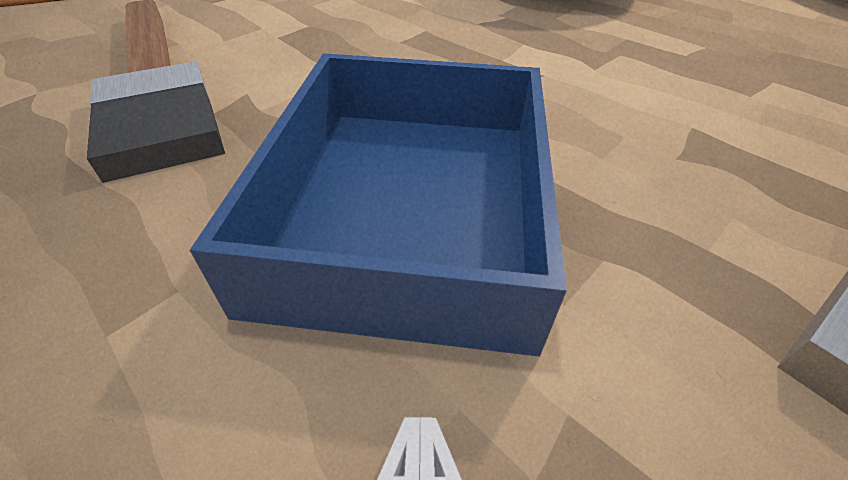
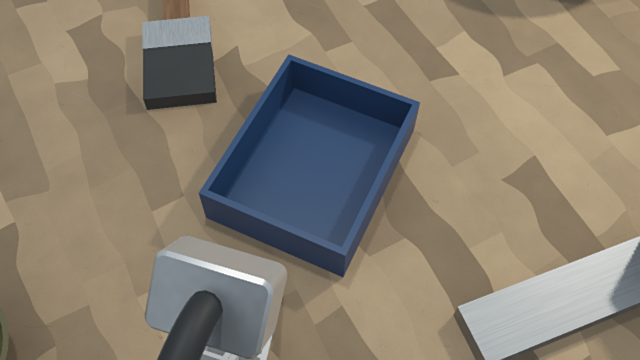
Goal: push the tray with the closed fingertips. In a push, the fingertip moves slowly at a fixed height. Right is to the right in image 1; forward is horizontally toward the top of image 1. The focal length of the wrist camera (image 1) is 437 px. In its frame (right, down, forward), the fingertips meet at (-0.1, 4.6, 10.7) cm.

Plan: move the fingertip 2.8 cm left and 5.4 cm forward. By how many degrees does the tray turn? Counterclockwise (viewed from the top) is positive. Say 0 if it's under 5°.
-14
